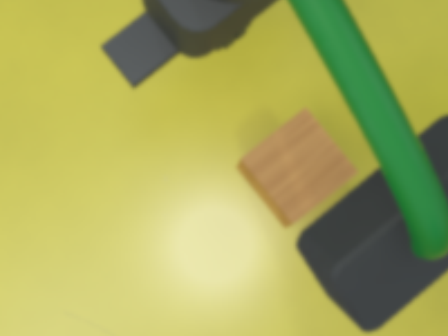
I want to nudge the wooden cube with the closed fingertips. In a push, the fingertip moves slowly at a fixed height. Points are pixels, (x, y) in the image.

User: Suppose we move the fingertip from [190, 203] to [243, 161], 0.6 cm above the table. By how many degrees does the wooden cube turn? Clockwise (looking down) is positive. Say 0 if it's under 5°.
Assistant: 22
